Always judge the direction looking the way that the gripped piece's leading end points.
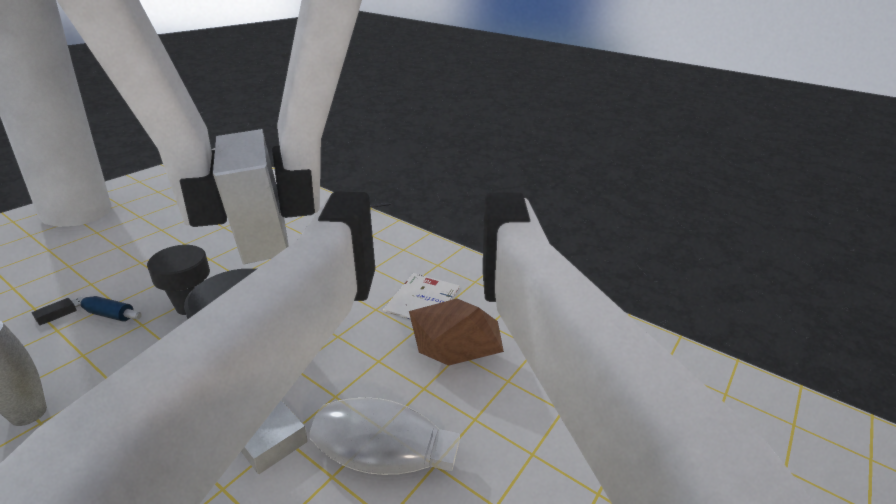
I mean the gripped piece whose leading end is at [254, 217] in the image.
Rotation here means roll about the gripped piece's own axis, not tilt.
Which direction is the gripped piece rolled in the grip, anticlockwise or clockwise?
clockwise
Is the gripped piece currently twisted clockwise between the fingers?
yes
